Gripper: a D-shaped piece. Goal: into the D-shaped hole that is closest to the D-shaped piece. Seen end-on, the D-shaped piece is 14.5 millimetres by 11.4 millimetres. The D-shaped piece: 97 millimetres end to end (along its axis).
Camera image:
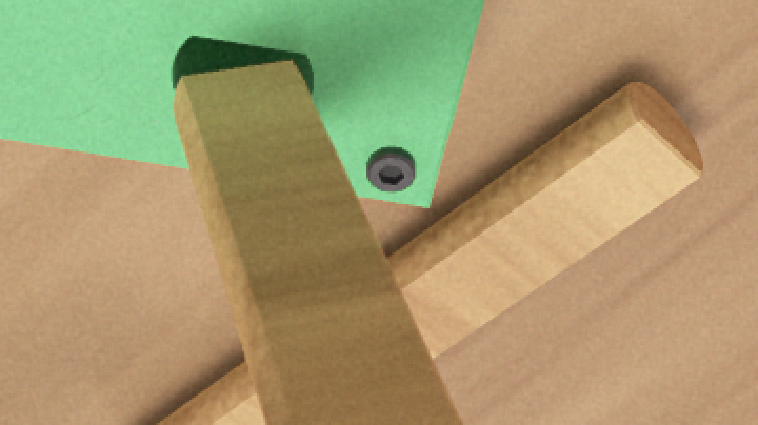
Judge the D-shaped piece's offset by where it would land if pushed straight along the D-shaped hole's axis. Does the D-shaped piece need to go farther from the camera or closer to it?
Closer to the camera, by 1.3 mm.

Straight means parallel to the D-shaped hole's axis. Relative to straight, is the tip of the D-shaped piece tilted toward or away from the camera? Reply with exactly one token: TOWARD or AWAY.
AWAY

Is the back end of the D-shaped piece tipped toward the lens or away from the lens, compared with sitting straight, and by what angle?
Toward the lens, 10.2°

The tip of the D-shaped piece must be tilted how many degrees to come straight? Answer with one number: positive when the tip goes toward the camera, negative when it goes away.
+10.2°

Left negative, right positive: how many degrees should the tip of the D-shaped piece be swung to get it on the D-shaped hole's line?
13.8°

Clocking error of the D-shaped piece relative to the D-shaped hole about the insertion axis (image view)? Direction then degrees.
CCW 12.2 deg
